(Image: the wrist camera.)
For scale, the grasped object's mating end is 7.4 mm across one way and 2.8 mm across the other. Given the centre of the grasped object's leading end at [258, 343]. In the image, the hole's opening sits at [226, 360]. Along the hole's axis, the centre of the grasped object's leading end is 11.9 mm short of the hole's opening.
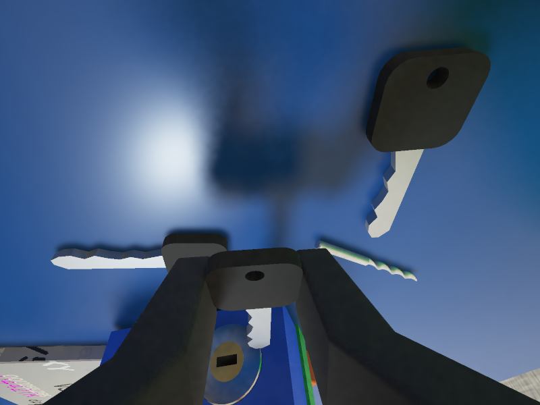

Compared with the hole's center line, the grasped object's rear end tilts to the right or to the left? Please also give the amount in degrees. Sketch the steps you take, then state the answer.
Tip at [258, 343]
50 mm back along its center line: [254, 264]
If it were straight, that would be at [194, 269]
The difference has a component of 57.8 px to the right
At about 4.59 px/mm, that's 57.8 / 4.59 = 12.6 mm
Its rear end leans asin(12.6 / 50) = 15° that way, so its tip points to the left
=> Right, 15 degrees
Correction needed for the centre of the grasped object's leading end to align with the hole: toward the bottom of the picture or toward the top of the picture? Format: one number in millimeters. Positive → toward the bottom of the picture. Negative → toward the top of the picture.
1.2
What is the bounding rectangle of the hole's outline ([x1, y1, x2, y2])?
[216, 353, 236, 367]
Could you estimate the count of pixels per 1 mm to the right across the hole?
2.5
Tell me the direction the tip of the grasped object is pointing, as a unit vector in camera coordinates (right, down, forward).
[-0.01, 0.71, 0.70]
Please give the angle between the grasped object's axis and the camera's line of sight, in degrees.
17 degrees
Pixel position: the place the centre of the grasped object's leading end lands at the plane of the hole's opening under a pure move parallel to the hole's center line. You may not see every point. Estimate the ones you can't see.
[267, 353]
